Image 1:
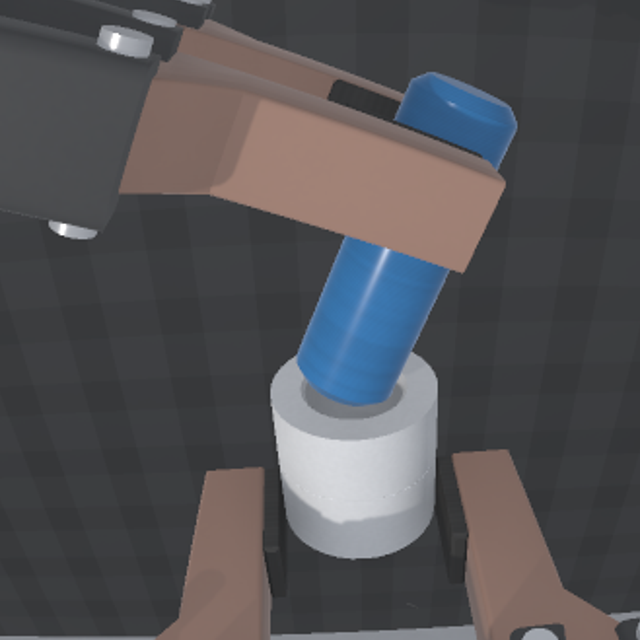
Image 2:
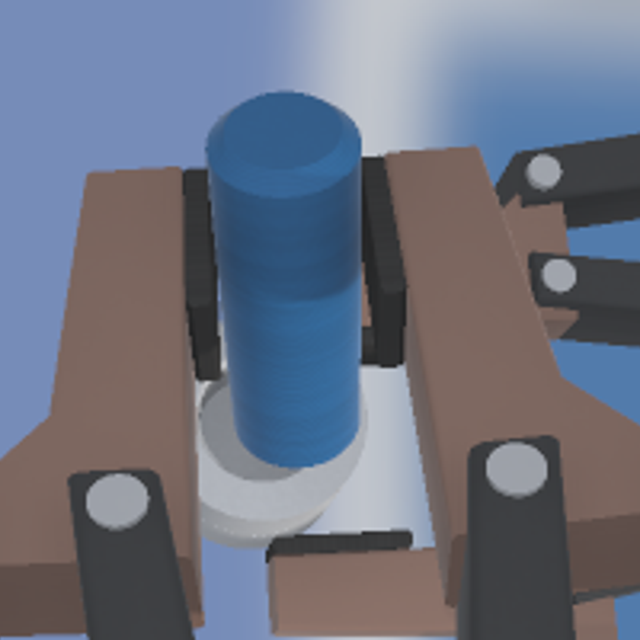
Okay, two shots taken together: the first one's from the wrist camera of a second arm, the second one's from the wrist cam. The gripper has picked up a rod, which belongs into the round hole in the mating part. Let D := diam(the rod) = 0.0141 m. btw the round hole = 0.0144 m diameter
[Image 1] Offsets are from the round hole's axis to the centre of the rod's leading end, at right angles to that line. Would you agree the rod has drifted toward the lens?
Yes
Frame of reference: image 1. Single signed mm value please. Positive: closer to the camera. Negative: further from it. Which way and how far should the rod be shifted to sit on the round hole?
-3.6
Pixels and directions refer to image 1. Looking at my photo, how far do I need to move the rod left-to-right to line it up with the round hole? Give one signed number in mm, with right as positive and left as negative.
+1.9 mm
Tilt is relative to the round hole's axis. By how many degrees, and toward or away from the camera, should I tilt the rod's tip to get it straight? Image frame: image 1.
7 degrees, away from the camera.
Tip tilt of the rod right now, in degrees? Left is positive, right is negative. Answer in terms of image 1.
+24°
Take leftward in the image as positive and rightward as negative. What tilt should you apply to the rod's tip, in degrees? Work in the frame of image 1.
-24°
